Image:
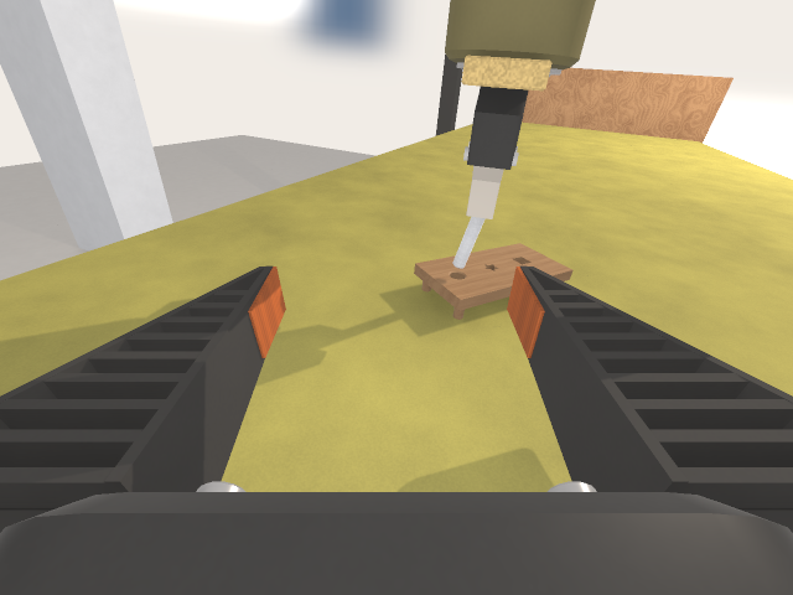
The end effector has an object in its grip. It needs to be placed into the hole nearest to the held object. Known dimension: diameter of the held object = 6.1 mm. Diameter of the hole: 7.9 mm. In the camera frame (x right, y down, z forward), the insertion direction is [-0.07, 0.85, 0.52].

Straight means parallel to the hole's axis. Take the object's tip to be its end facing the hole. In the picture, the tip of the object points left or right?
left
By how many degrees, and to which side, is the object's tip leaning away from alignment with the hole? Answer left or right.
11 degrees, left
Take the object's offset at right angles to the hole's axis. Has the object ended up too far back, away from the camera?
No
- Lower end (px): (458, 265)
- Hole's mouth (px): (457, 274)
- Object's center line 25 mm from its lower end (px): (477, 220)
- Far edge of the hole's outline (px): (457, 271)
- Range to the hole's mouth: 18.5 cm
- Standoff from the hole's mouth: 7 mm
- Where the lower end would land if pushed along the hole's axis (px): (456, 277)
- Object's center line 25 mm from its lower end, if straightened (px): (466, 216)
